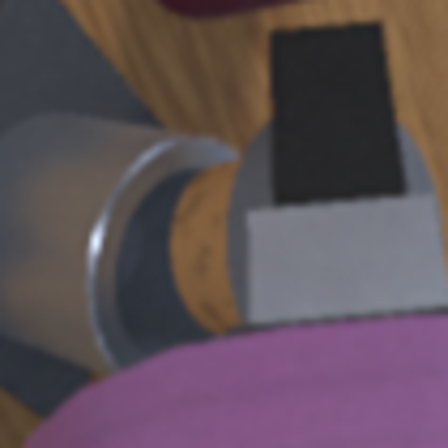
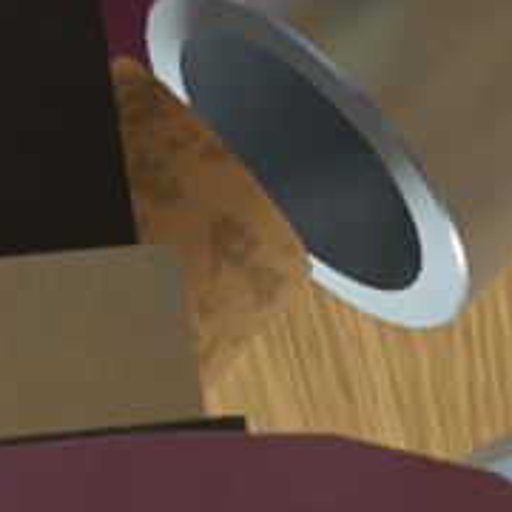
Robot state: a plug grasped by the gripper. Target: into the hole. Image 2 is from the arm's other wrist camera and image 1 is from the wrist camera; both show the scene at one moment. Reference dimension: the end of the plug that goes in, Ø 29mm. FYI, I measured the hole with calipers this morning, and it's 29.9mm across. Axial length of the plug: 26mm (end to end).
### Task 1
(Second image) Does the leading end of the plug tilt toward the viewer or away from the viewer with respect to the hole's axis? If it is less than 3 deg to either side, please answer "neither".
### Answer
Toward
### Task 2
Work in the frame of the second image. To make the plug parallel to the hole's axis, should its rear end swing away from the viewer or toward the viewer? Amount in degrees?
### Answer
12 deg toward
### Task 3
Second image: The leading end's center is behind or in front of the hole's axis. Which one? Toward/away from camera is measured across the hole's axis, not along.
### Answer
Behind
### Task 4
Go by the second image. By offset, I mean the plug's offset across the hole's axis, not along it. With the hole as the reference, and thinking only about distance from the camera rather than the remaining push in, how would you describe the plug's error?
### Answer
Further from the camera than the target
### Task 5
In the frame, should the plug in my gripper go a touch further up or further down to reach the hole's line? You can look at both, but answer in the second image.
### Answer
down
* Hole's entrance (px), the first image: (185, 265)
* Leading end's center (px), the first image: (231, 249)
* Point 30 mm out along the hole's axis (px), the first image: (345, 307)
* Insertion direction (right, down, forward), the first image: [-0.85, -0.12, 0.51]
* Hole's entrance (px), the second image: (296, 163)
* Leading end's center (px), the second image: (214, 165)
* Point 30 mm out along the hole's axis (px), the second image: (49, 385)
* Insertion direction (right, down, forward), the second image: [0.71, -0.62, 0.33]
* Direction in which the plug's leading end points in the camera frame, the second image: [0.74, -0.66, 0.13]
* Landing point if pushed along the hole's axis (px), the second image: (252, 132)
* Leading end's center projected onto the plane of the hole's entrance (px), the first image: (208, 243)
